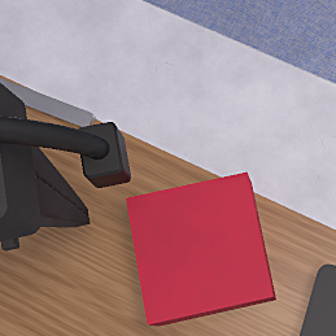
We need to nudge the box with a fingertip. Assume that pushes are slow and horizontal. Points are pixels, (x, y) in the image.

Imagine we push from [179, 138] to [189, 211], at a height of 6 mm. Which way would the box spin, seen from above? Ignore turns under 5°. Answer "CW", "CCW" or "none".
none
